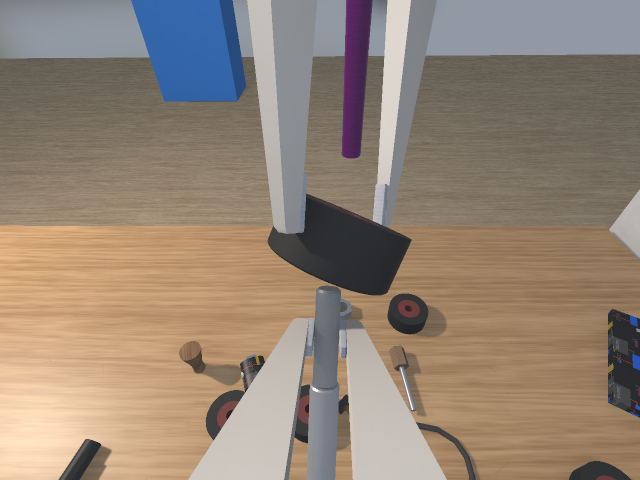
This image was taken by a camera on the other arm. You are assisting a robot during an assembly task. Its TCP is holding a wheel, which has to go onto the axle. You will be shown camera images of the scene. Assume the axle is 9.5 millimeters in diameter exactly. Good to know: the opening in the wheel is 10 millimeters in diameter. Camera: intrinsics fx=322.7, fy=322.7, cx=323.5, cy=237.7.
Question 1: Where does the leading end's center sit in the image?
(327, 265)

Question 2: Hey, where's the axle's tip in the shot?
(328, 288)

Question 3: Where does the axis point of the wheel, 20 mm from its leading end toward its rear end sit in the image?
(348, 216)

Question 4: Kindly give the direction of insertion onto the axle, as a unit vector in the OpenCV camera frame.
[-0.04, 0.99, 0.11]

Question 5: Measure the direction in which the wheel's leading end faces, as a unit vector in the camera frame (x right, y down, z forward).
[-0.39, 0.91, 0.14]

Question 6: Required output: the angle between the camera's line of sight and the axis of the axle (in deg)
75 degrees

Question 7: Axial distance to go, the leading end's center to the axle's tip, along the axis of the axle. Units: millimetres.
8.4 mm

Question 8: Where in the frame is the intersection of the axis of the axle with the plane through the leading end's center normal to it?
(329, 266)

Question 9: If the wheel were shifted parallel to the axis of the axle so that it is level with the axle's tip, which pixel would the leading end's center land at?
(326, 286)

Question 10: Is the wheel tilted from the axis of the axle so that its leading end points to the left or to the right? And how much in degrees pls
Left, 21 degrees

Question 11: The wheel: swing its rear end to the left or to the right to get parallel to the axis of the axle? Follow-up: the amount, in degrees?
Left, 21 degrees

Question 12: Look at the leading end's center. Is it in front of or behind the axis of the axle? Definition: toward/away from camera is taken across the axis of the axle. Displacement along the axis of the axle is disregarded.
Behind

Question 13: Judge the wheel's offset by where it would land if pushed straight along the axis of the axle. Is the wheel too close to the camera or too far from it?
Too far

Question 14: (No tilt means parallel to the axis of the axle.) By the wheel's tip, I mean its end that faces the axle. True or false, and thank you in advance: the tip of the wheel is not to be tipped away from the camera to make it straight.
True

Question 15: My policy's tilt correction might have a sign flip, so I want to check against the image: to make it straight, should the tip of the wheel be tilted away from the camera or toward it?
The tip should be tilted toward the camera.

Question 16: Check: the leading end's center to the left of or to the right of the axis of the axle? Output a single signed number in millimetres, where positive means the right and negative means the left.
-0.8
